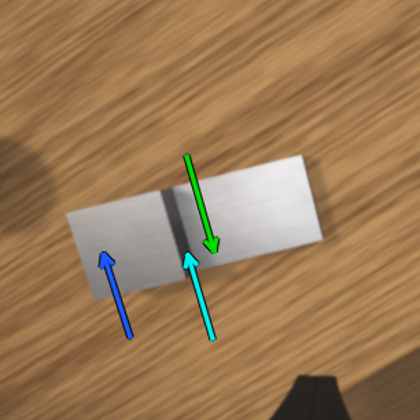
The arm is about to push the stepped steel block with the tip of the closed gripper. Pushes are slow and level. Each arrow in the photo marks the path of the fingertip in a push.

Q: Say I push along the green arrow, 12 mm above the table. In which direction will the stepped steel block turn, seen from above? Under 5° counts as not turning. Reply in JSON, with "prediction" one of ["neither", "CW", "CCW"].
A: {"prediction": "CW"}

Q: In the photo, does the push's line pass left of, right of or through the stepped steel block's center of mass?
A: Right of it

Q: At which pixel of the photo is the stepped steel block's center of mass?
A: (180, 230)
